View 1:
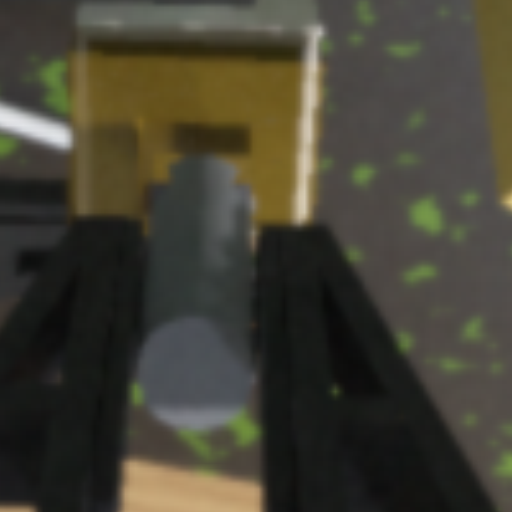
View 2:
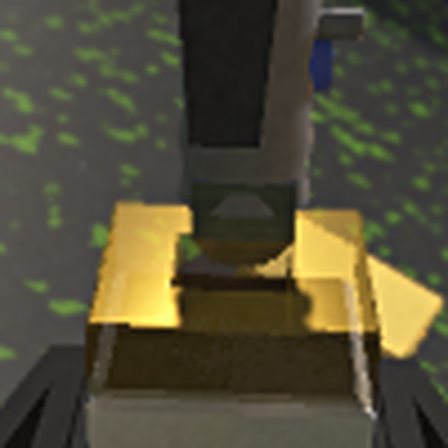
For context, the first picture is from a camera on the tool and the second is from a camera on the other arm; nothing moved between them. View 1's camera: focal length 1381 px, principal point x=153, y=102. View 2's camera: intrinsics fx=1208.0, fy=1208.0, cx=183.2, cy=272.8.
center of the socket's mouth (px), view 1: x=191, y=171
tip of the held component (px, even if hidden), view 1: x=202, y=178
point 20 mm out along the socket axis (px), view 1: x=186, y=282
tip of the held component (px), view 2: x=241, y=255
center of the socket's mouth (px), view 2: x=234, y=261
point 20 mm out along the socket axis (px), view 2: x=241, y=56
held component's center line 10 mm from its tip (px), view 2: x=244, y=158
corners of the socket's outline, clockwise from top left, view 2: x=181, y=235, x=289, y=238, x=292, y=290, x=175, y=286
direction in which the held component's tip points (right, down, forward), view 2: [-0.01, 0.89, 0.46]
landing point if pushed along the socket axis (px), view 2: x=241, y=256
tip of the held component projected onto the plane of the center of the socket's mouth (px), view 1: x=202, y=177

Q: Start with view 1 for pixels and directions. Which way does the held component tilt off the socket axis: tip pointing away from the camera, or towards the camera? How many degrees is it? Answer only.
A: 0°

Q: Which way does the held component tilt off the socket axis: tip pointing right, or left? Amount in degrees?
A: 0°

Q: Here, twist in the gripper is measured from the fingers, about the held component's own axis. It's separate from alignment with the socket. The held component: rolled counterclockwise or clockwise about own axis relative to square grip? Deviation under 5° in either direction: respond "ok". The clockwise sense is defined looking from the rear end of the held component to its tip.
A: ok
